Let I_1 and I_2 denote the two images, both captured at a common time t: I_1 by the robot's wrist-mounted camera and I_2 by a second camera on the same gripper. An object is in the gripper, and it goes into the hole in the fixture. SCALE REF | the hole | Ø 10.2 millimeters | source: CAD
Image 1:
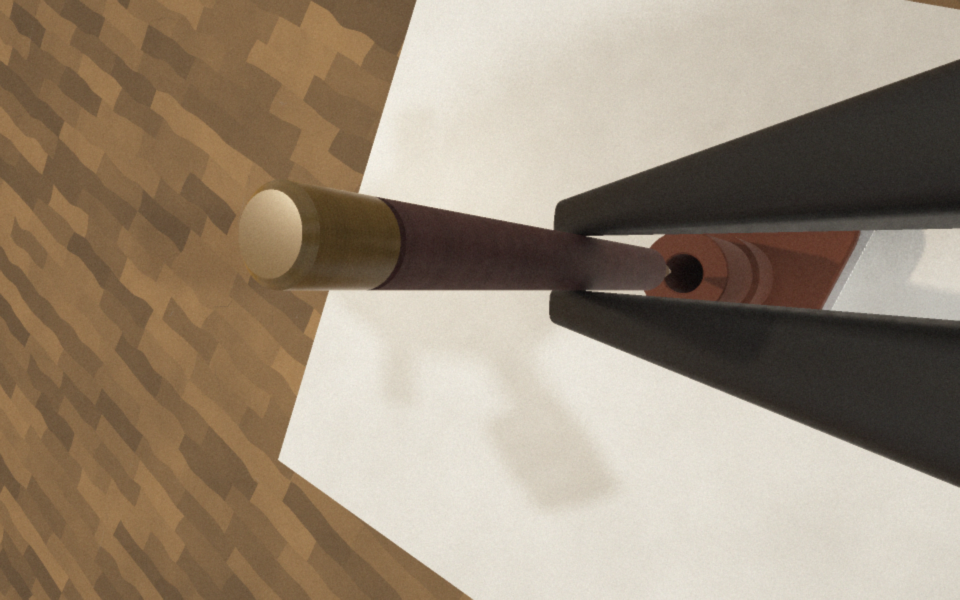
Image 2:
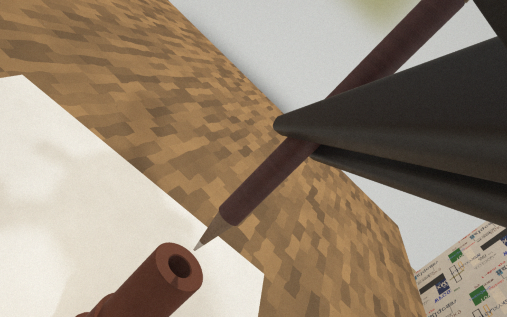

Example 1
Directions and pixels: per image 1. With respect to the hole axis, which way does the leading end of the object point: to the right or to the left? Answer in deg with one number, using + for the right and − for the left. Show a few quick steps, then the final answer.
Leading end at (669, 271)
50 mm back along its center line: (599, 264)
If it were straight, that would be at (599, 264)
The difference has a component of 0.0 px to the right
At about 5.13 px/mm, that's 0.0 / 5.13 = 0.0 mm
Its tail end leans asin(0.0 / 50) = 0° that way
Answer: 0
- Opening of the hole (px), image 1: (683, 273)
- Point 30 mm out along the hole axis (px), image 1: (650, 270)
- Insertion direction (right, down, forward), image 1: [0.49, -0.02, 0.87]
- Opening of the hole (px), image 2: (180, 265)
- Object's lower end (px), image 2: (194, 250)
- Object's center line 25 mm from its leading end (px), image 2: (236, 208)
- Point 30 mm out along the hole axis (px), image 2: (229, 216)
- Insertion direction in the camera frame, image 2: [-0.66, 0.68, 0.32]
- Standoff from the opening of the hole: 8.7 mm
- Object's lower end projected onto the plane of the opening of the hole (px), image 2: (180, 263)
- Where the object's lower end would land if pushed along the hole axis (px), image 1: (677, 272)
